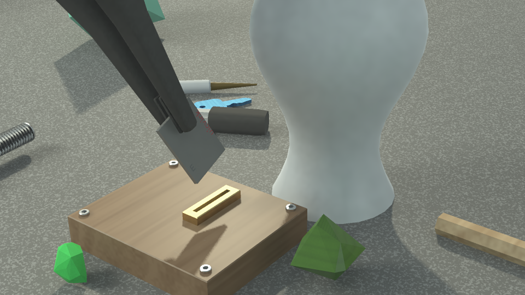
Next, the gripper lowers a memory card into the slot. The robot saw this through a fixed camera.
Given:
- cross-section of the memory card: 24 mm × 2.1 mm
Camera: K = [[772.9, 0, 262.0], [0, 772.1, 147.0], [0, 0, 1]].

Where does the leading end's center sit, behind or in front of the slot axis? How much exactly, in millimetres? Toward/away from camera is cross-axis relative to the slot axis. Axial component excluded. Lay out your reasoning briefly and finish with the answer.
Leading end at [210, 166], slot at [212, 200]
Gap along the axis ≈ 13.9 mm
Pushed straight in, it lands at [211, 192]
Its miss has a component of 8.0 px away from the viewer
Scale that way ≈ 1.08 px/mm
Offset = 8.0 / 1.08 = 7.4 mm
Answer: behind, 7.4 mm
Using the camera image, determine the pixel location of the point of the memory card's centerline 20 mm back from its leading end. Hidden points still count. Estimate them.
[187, 133]
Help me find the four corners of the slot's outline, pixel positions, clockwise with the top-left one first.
[192, 210], [226, 189], [230, 190], [196, 212]
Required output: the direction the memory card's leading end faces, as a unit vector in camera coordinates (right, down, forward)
[0.50, 0.75, 0.42]
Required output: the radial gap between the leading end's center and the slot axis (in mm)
7.4 mm
